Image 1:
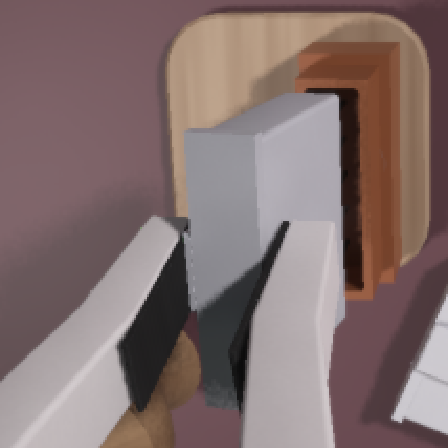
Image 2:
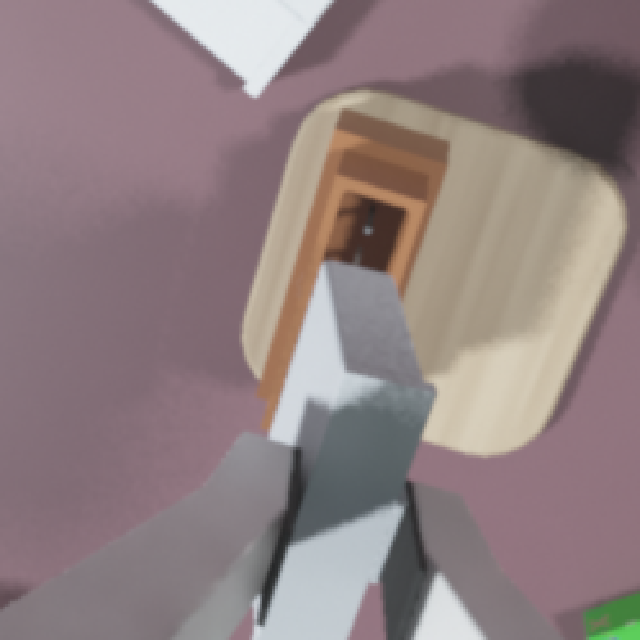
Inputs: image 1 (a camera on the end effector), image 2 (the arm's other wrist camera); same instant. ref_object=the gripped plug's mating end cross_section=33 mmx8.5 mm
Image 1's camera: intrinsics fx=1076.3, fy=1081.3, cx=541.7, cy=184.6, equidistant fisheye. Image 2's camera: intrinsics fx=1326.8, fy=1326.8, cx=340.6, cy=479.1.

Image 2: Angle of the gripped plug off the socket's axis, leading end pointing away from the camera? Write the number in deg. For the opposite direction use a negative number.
-1
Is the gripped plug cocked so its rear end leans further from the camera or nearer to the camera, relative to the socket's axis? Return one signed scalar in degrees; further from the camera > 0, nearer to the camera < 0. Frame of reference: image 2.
1
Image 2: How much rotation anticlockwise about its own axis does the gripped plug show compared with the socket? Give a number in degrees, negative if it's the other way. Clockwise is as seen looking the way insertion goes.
0
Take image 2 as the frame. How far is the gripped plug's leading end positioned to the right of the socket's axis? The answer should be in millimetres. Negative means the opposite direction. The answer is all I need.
0
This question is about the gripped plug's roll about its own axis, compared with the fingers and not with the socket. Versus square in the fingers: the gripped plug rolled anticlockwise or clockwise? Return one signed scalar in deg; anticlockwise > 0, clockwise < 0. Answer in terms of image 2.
0
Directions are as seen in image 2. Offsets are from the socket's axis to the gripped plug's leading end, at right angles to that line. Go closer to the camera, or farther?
Closer.
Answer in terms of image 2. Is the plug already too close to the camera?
No
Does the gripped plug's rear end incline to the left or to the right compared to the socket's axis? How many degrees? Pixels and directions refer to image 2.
right, 10°
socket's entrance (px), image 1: [333, 192]
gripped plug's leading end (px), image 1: [314, 207]
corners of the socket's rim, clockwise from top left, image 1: [303, 88], [359, 88], [364, 291], [311, 290]
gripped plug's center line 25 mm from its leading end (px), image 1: [243, 265]
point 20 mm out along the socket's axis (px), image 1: [310, 232]
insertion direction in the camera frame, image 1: [-0.02, -0.27, 0.96]
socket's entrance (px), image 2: [339, 321]
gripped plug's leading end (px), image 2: [319, 394]
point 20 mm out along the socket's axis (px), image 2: [324, 384]
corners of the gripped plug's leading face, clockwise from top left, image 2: [323, 257], [396, 275], [314, 517], [248, 503]
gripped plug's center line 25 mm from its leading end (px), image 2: [334, 509]
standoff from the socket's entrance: 17 mm
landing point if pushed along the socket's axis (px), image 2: [331, 339]
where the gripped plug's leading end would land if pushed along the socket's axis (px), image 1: [334, 175]
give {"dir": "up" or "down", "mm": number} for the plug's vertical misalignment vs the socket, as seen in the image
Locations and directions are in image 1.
{"dir": "up", "mm": 3}
